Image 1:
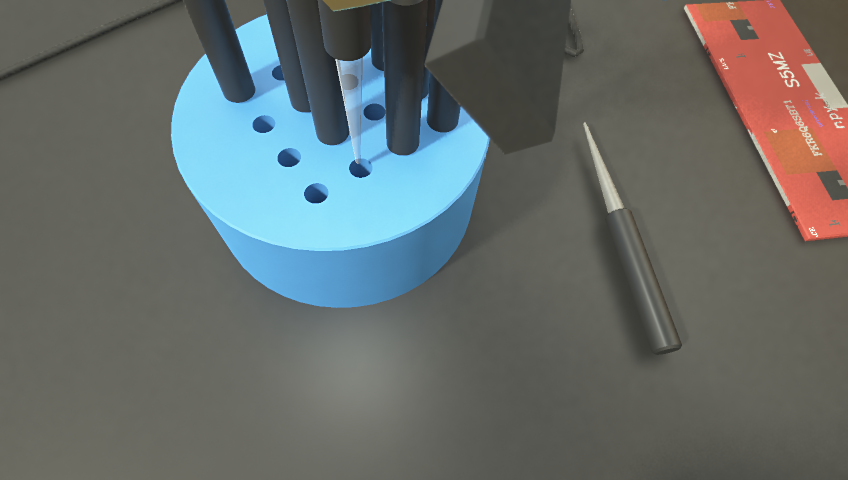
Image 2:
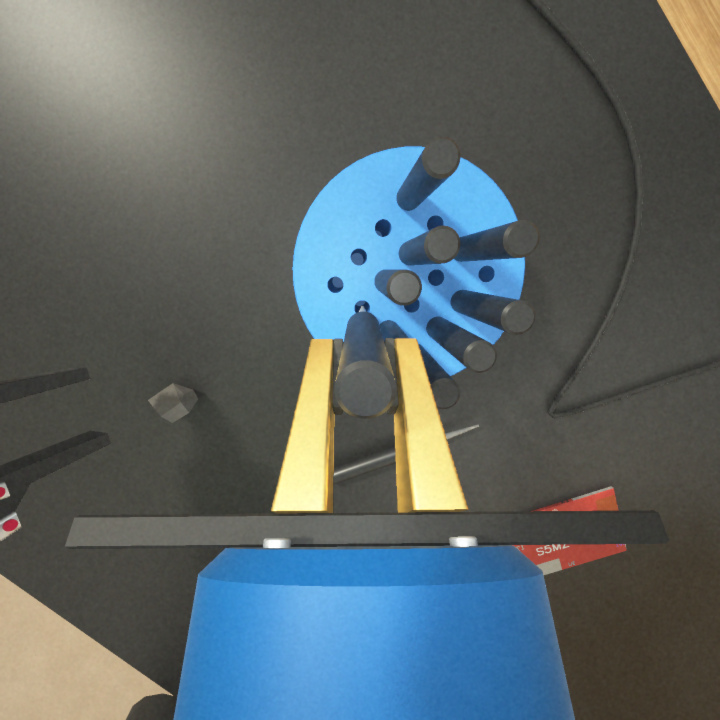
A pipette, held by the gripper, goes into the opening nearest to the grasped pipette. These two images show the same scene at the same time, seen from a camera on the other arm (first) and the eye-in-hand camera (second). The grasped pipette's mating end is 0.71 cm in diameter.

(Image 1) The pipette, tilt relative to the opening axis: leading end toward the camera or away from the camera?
away
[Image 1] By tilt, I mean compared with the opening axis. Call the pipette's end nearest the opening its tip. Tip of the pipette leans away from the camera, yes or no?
Yes
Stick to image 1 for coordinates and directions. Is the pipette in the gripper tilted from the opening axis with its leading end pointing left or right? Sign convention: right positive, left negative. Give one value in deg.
-1
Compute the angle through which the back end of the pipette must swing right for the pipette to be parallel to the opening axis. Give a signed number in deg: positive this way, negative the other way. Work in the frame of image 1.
-1
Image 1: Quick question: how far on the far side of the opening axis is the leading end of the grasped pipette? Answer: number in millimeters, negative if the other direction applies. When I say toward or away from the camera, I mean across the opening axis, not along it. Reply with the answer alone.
0
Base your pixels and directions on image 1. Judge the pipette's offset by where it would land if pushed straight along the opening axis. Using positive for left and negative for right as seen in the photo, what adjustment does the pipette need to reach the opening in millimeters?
-1 mm
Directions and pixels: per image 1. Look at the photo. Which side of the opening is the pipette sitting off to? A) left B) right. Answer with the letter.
A
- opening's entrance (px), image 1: (360, 168)
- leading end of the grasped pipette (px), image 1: (358, 162)
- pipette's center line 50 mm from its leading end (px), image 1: (347, 44)
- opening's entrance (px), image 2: (362, 308)
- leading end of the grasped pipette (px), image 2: (362, 307)
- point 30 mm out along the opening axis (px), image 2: (364, 316)
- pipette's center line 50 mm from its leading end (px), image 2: (363, 327)
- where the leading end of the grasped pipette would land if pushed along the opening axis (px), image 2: (362, 306)
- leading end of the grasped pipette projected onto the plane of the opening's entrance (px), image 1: (358, 167)
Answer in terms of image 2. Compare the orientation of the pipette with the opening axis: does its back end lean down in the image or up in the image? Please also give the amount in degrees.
down, 2 degrees
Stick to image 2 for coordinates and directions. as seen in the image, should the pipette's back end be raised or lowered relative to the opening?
it should be raised.
